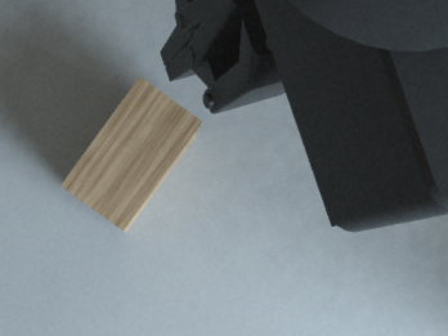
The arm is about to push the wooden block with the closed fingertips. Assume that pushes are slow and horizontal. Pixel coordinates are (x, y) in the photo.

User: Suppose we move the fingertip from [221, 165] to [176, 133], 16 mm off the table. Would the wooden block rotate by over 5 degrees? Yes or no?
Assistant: Yes
